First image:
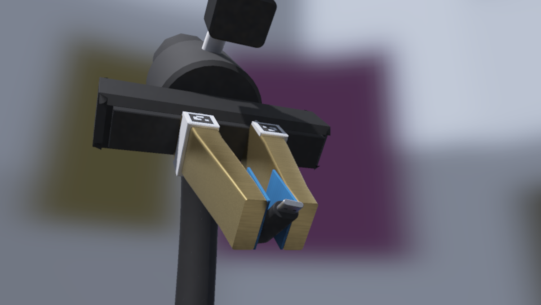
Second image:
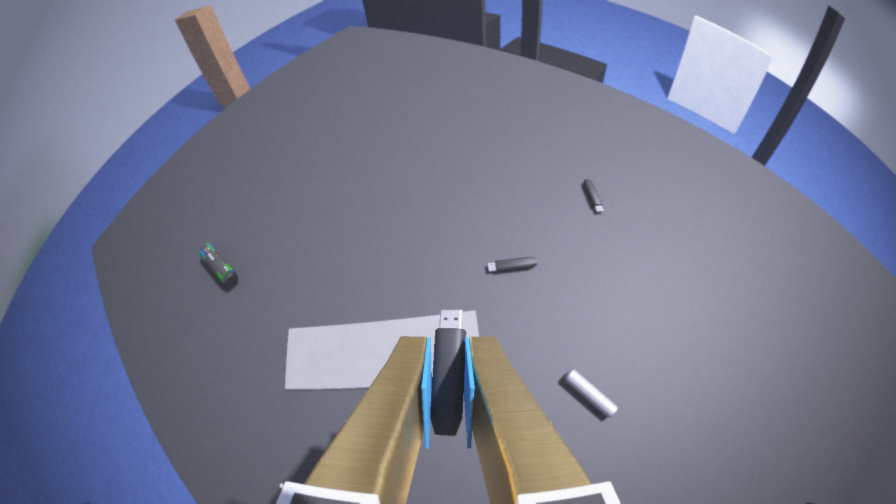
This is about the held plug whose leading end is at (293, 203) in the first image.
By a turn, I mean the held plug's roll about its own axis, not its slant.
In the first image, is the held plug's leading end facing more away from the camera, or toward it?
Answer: toward
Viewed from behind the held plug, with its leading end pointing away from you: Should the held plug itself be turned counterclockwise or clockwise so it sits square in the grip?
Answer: clockwise
